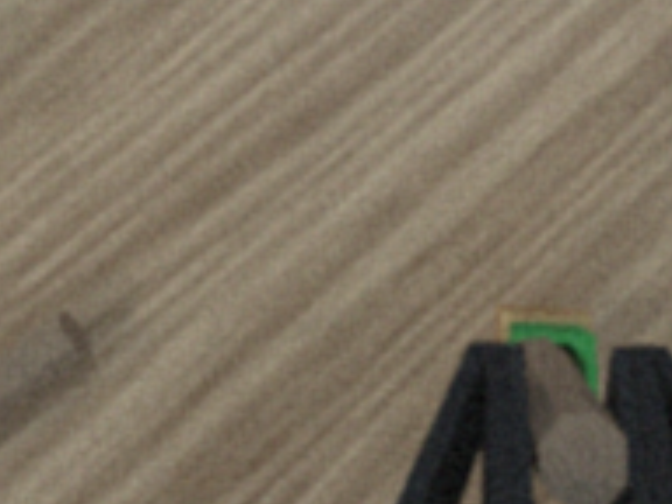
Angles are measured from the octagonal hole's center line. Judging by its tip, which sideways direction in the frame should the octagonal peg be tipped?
Right

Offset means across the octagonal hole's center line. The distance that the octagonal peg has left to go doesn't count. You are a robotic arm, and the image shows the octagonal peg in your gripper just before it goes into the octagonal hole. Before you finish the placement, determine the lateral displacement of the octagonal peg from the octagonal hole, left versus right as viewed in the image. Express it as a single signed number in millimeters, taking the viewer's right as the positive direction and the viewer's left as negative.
-3.2 mm

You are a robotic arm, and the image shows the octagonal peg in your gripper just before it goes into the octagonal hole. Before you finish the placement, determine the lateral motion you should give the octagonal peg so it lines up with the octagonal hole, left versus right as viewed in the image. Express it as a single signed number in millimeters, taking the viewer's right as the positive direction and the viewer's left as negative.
+3.2 mm

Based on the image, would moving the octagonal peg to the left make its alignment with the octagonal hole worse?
Yes

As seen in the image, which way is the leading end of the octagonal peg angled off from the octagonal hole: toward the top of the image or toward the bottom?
top

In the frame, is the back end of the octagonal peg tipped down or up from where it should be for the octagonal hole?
down

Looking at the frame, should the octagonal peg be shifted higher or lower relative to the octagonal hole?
Lower

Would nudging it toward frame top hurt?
Yes

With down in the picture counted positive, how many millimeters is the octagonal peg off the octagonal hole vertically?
-1.6 mm
